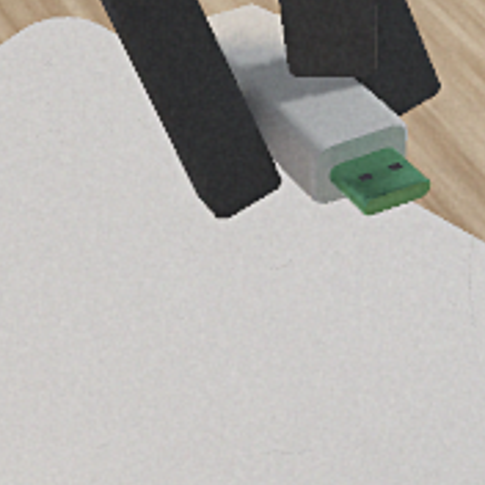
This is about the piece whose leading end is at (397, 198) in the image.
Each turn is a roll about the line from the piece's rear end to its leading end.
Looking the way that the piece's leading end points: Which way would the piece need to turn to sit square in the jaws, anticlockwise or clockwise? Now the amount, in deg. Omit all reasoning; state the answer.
18° clockwise
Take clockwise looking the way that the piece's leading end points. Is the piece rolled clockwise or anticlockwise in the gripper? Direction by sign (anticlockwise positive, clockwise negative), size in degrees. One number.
18
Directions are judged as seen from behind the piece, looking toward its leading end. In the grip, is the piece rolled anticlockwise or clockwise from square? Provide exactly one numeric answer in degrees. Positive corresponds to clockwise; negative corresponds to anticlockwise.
-18
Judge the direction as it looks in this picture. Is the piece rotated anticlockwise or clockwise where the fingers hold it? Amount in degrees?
18° clockwise
